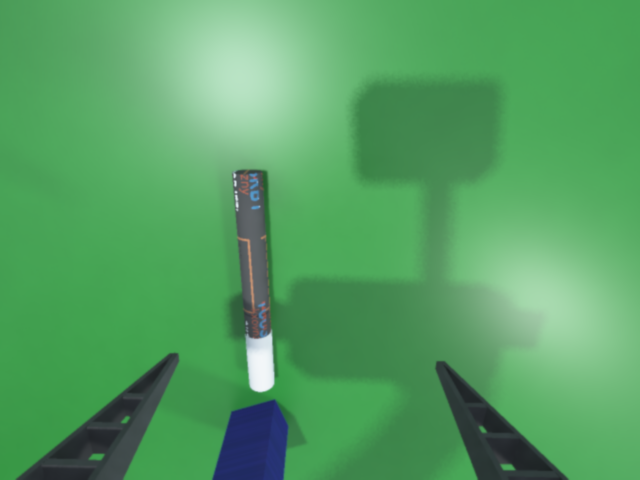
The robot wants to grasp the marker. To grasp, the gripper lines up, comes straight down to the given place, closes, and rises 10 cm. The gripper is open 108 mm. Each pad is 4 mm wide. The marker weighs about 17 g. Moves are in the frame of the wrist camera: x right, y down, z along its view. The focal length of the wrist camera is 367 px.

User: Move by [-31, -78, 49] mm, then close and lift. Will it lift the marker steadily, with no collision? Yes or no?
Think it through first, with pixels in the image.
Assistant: Open fingertips: [157, 187] and [352, 195]
Their height above the table: 5 mm
Way in: clear.
The fingers overlap it by 11 mm from their tips.
Width at the pads: 15 mm
Once gripped, the pads press on it head-on.
Weight: about 17 g
Center of mass: [255, 289], 59 mm horizontally from the middle of where it's gripped
The pads can hold that.
Answer: Yes
